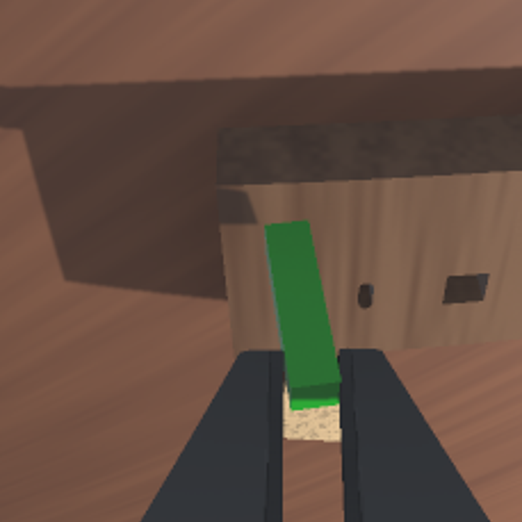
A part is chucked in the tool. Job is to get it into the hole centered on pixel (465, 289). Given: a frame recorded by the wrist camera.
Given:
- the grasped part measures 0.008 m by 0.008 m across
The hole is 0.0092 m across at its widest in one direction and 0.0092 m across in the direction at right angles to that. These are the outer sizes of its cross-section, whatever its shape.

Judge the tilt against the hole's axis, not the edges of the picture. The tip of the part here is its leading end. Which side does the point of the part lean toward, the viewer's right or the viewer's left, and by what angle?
The viewer's left, 4°
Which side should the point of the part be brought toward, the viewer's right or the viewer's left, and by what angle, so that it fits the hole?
The viewer's right, 4°
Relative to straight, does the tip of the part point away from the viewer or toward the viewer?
toward
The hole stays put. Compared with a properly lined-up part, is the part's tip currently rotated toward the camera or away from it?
The tip is rotated 6° toward the camera.
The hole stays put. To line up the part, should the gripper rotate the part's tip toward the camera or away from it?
Rotate the tip 6° away from the camera.
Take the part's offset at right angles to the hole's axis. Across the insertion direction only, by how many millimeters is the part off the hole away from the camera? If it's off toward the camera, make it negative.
-30.1 mm
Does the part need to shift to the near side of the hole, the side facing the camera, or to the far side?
far
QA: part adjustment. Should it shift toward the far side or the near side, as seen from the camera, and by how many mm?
Far side, 30.1 mm
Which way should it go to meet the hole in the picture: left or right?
Right
